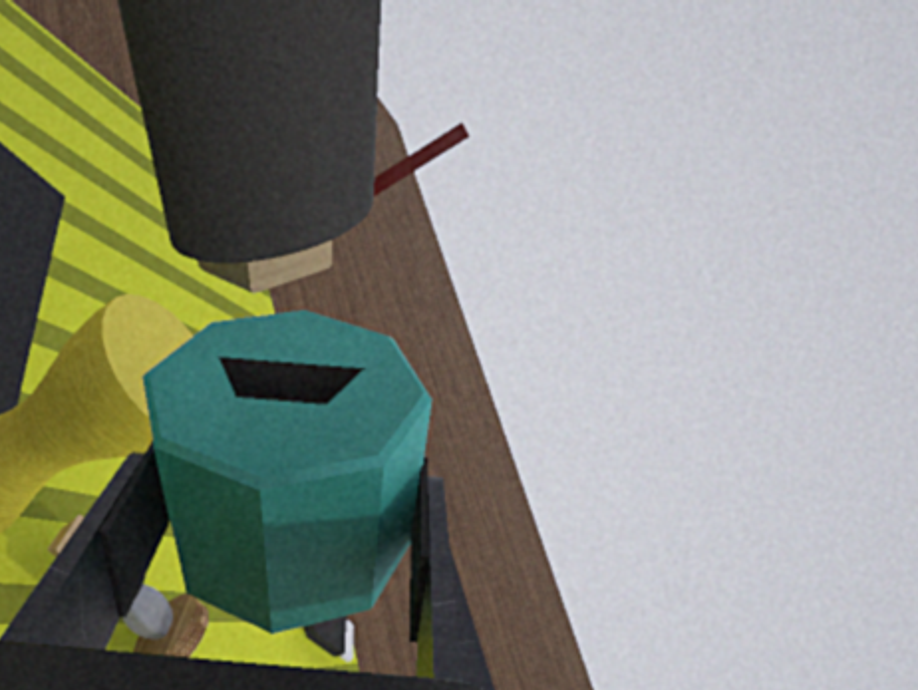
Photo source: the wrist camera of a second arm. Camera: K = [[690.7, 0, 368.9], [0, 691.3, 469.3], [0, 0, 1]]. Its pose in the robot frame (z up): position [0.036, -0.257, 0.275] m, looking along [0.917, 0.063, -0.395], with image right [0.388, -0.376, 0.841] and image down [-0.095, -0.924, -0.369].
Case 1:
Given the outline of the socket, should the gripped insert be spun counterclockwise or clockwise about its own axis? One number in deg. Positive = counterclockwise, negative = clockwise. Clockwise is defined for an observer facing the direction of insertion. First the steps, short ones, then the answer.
Across its leading end, its midline runs from (217, 285) to (337, 246)
Matched to the socket, that would run from (212, 260) to (345, 270)
So it's rolled about 36° counterclockwise
=> -36
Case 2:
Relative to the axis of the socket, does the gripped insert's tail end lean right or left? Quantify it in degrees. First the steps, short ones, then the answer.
Leading end at (279, 265)
30 mm back along its center line: (263, 68)
If it were straight, that would be at (270, 57)
The difference has a component of 7.0 px left
At about 7.68 px/mm, that's 7.0 / 7.68 = 0.9 mm
Its tail end leans asin(0.9 / 30) = 2° that way, so its leading end points right
=> 2° left
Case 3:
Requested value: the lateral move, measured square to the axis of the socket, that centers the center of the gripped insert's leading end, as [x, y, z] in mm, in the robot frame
[-1.4, -1.9, 0.7]
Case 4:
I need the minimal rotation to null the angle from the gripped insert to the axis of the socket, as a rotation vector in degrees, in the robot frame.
[-3, 4, -7]
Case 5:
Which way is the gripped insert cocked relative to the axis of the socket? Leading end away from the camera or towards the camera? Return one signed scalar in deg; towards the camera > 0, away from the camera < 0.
-8
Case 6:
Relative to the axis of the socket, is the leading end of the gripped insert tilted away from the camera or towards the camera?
away
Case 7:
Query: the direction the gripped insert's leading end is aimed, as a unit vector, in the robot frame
[0.65, -0.51, -0.57]
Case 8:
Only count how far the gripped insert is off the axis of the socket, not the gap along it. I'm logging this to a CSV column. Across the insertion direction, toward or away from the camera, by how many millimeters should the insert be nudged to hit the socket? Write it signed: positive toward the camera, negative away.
2.3
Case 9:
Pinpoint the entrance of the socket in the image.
(286, 381)
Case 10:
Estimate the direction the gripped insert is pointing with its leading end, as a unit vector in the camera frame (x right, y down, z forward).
[-0.04, 0.62, 0.79]
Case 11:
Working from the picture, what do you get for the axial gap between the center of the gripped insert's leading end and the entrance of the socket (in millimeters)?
21.5
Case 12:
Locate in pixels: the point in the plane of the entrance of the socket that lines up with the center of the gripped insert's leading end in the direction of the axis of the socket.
(283, 373)
